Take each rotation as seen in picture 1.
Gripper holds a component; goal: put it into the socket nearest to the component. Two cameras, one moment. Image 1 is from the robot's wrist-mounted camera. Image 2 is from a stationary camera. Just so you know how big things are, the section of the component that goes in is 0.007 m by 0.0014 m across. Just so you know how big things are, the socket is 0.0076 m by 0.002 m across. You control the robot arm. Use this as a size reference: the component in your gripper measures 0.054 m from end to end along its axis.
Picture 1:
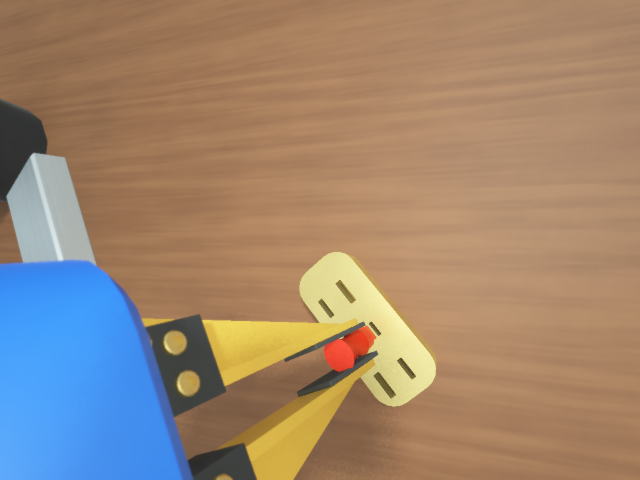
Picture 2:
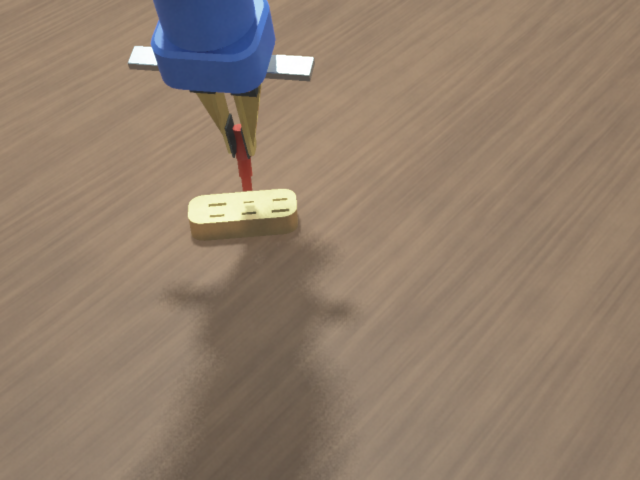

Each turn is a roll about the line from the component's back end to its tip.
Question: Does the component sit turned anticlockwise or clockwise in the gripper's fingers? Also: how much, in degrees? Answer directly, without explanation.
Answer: 16° anticlockwise
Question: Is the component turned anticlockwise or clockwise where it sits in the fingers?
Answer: anticlockwise
